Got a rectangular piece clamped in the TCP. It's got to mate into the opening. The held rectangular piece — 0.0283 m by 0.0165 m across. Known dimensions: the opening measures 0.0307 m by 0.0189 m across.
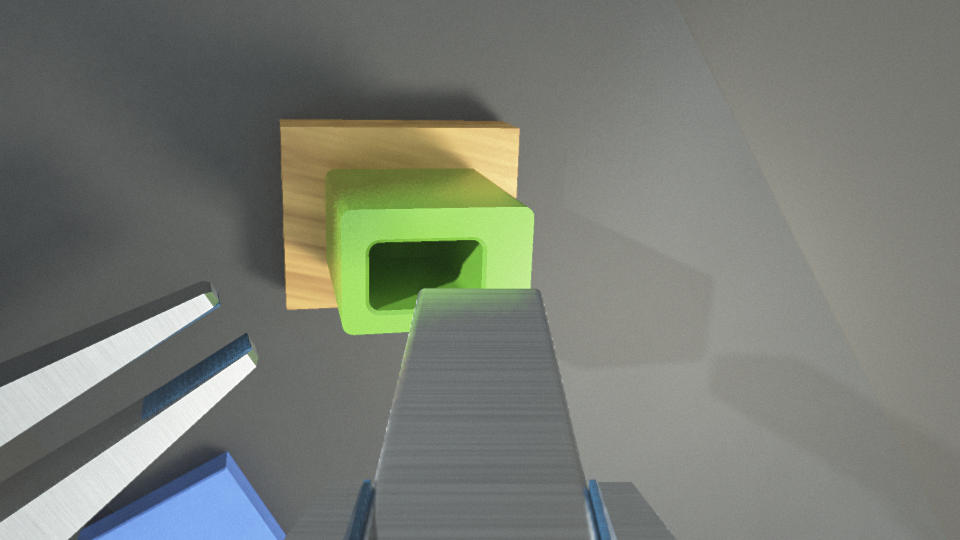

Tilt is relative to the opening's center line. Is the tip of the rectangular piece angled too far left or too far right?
Too far right

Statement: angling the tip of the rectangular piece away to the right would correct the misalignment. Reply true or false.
false

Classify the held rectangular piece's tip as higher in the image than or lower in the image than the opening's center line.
lower

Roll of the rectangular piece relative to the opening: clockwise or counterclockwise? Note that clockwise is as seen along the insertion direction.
counterclockwise

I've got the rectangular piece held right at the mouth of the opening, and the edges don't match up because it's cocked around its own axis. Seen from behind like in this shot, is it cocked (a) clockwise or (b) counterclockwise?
b

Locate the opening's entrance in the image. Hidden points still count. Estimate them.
(427, 276)

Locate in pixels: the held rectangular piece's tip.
(479, 322)

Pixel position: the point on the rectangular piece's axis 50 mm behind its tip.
(479, 422)

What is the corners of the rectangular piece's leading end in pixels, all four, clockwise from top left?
(417, 288), (542, 288), (540, 355), (419, 355)

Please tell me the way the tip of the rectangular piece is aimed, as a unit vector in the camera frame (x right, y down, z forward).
[0.00, -0.28, 0.96]

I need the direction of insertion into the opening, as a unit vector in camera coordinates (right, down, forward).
[-0.24, -0.28, 0.93]

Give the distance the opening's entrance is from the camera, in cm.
21.8 cm

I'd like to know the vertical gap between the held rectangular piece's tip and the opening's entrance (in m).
0.034 m

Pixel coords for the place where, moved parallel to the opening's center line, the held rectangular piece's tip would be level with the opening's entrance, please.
(449, 279)

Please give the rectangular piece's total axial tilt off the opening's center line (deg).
14°
